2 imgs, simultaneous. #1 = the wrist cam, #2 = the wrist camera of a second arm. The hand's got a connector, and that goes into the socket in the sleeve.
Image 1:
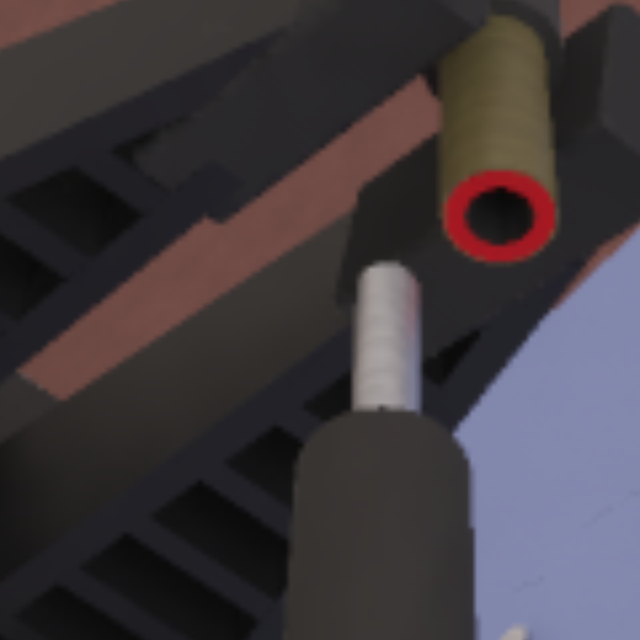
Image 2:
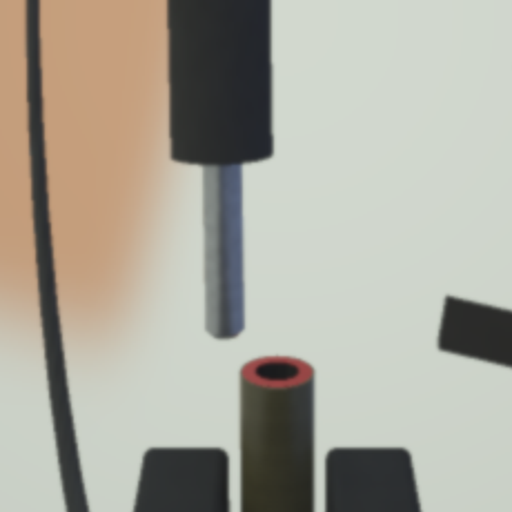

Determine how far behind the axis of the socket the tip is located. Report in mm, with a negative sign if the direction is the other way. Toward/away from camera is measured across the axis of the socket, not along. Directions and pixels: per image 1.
1

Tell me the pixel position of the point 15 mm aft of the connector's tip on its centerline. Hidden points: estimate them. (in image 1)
(384, 441)

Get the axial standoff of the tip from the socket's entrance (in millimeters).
6

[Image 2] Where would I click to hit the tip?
(225, 334)

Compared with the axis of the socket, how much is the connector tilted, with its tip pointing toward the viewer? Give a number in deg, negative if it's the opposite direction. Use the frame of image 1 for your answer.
-1

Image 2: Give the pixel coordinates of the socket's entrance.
(277, 371)

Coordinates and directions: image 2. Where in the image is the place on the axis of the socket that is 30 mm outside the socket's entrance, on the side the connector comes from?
(277, 90)

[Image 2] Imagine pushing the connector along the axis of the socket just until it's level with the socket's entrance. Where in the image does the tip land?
(225, 395)

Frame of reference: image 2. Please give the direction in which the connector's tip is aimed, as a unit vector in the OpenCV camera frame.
[0.02, 1.00, 0.04]

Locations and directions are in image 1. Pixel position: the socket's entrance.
(499, 216)

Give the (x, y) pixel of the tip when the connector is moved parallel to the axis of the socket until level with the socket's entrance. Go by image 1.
(388, 223)

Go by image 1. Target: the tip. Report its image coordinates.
(387, 283)

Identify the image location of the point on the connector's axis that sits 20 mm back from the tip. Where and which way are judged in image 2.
(221, 135)

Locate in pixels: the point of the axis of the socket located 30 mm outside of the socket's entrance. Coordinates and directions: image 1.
(516, 551)

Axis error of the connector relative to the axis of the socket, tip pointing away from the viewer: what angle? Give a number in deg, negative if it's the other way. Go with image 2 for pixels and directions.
-1

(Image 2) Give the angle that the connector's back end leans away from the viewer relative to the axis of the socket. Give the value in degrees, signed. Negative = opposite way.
1

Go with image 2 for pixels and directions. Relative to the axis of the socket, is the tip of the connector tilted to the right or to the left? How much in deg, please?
1° right
